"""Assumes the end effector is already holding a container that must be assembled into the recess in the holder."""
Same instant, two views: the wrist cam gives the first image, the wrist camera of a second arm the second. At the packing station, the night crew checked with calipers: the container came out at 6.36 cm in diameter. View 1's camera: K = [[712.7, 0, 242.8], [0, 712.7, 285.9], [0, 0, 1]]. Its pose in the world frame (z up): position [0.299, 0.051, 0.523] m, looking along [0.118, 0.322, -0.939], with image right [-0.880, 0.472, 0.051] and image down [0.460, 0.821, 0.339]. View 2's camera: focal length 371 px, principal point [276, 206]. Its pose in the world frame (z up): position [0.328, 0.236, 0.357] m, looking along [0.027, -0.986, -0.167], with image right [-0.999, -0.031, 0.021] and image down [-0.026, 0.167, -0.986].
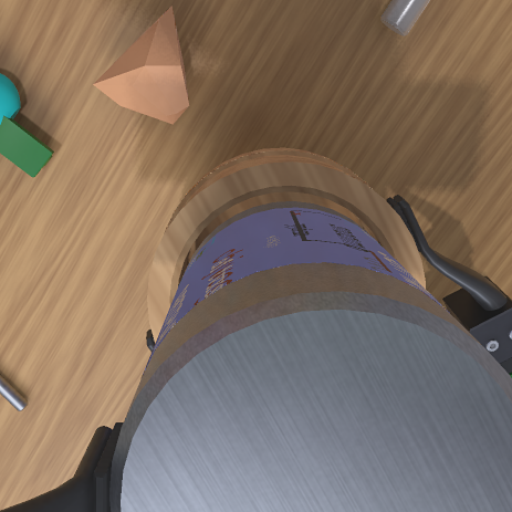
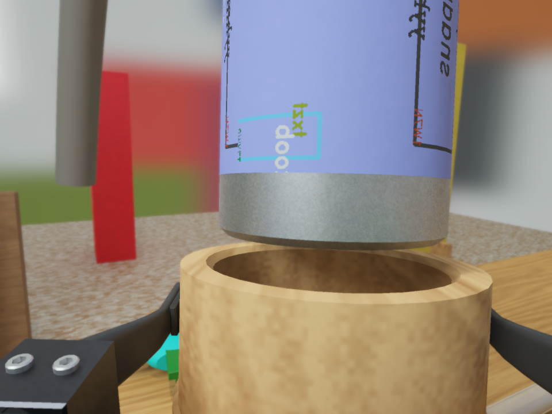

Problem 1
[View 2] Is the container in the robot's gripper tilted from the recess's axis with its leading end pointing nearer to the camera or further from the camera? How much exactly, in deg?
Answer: 0 degrees
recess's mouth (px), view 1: [286, 302]
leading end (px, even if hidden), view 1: [287, 309]
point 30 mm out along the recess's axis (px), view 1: [292, 332]
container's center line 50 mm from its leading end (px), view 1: [299, 369]
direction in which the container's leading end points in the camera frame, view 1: [0.01, -0.23, 0.97]
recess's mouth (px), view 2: [327, 260]
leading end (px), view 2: [328, 233]
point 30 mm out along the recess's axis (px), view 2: [330, 157]
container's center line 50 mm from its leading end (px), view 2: [334, 60]
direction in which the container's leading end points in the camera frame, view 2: [-0.03, 1.00, 0.04]
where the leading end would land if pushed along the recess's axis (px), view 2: [327, 260]
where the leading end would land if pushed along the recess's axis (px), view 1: [286, 302]
